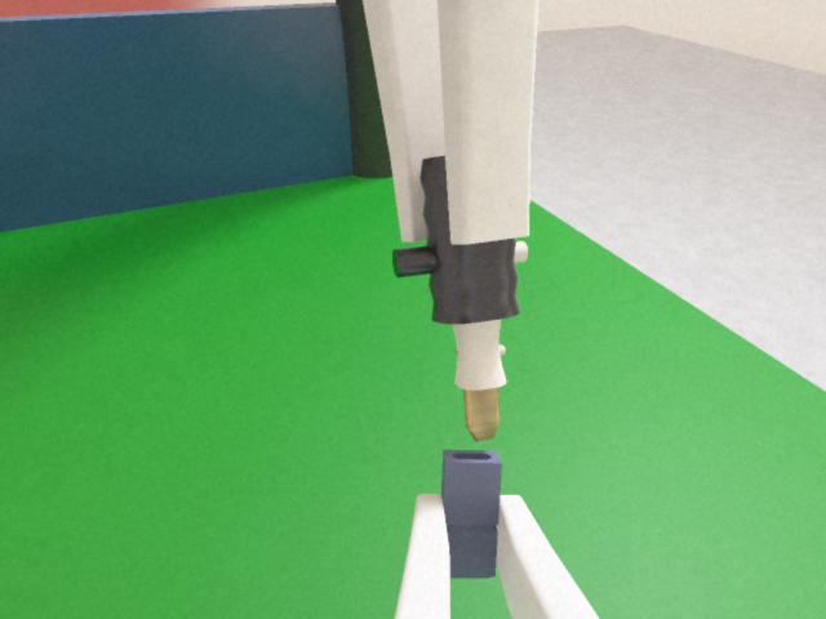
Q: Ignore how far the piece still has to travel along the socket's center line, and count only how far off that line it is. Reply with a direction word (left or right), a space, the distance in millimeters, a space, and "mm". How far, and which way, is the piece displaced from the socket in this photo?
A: right 2.1 mm
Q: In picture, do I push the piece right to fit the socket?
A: No
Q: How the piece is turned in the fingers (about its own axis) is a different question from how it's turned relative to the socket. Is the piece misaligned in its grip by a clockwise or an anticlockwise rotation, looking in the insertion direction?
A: Clockwise
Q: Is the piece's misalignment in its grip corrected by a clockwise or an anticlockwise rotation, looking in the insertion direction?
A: Anticlockwise
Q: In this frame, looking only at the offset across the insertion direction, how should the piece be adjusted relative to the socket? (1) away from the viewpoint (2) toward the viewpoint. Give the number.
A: 2
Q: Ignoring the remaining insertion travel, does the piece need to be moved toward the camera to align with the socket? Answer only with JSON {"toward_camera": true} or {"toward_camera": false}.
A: {"toward_camera": true}
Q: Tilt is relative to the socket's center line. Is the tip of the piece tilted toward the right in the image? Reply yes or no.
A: yes
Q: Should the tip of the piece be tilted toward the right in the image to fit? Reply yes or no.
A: no
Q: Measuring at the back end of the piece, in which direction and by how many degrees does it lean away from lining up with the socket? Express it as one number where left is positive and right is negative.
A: +7°
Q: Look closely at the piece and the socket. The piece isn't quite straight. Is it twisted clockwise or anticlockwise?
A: anticlockwise
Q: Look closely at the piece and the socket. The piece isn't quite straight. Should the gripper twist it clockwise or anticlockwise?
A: clockwise
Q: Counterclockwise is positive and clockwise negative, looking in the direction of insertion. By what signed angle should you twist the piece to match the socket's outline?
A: -12°
